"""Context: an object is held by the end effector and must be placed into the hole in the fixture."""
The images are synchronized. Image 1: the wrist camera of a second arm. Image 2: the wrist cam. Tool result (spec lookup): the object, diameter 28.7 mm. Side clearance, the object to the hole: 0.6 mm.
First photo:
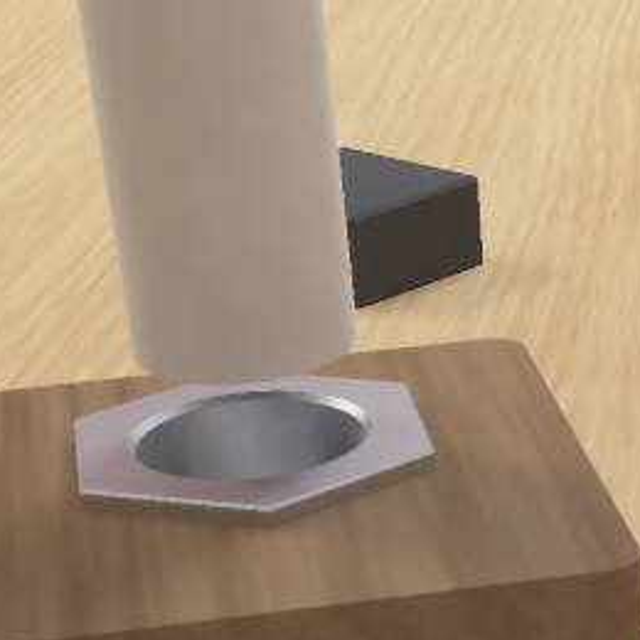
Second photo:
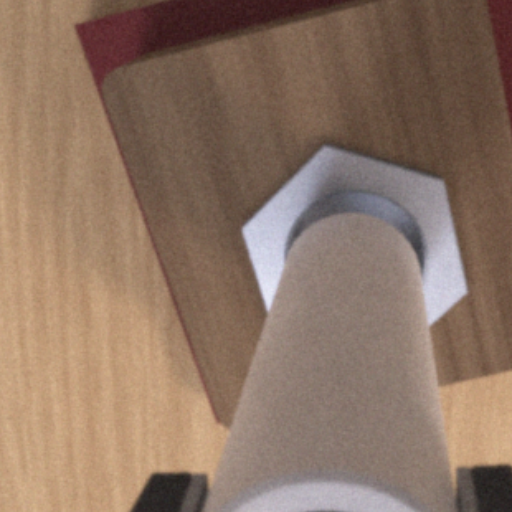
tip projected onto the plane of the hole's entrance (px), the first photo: [255, 431]
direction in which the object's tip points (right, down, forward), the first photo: [0.04, 0.83, 0.55]
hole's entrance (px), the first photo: [250, 433]
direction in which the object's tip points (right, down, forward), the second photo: [-0.03, -0.40, 0.92]
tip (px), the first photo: [245, 341]

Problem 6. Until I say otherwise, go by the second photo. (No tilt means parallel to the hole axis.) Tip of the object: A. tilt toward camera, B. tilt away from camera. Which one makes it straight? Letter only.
A

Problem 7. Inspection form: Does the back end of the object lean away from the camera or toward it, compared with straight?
The back end leans 2° toward the camera.
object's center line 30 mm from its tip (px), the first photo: [214, 105]
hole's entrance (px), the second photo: [356, 261]

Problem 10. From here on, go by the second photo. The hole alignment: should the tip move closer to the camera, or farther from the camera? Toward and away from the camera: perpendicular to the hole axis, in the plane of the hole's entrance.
closer

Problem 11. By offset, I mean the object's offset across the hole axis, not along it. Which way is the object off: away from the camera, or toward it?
away
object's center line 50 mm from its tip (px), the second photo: [345, 367]
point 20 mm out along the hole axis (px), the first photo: [231, 282]
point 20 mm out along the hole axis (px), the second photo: [354, 290]
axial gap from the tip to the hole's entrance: 12.0 mm
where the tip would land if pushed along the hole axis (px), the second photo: [353, 264]

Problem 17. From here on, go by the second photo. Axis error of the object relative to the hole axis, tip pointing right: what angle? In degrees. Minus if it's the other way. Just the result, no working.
0
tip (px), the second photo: [352, 281]
